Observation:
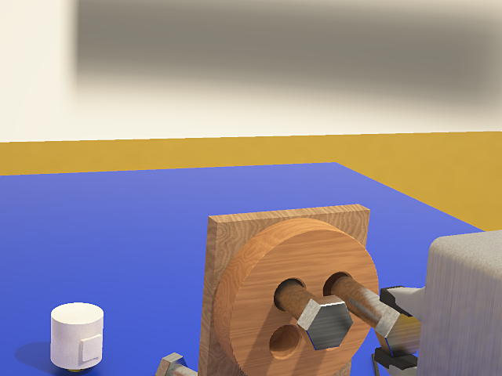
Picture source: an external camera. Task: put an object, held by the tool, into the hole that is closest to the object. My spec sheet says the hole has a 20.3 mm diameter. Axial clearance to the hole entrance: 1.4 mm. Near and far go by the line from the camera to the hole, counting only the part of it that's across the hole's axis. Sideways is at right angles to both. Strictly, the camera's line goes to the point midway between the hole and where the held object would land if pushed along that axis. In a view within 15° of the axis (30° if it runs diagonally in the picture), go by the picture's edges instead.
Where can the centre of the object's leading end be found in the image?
[343, 289]

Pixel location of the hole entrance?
[338, 288]

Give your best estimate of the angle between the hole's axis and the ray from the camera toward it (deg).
41°

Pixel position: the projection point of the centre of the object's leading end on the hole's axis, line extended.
[339, 289]

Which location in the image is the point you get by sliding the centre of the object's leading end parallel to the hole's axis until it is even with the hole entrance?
[341, 288]

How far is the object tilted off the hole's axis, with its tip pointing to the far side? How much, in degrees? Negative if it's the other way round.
0

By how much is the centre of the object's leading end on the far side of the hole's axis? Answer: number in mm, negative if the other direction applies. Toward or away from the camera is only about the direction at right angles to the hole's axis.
2

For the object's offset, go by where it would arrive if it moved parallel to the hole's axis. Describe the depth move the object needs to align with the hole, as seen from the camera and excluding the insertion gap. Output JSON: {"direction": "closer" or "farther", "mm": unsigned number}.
{"direction": "closer", "mm": 2}
